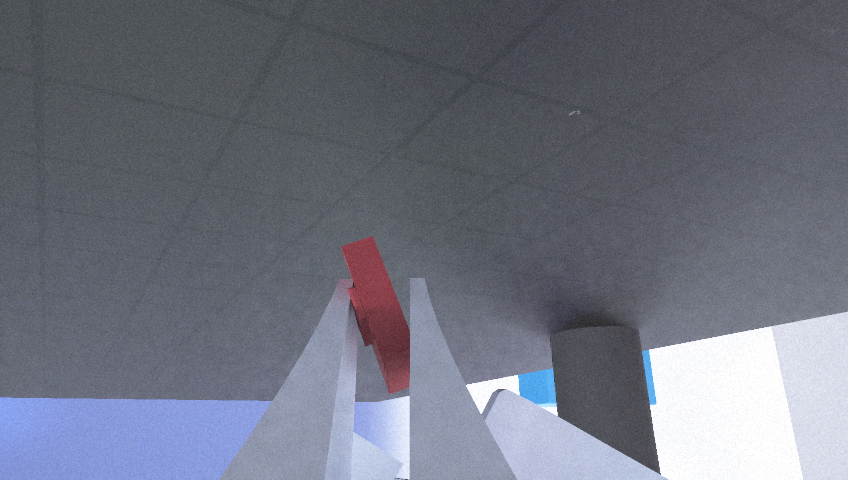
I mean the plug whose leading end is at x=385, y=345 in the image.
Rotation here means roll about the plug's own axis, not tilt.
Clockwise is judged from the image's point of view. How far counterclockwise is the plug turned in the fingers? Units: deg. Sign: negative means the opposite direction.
+20.0
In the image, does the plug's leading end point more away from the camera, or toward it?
Away
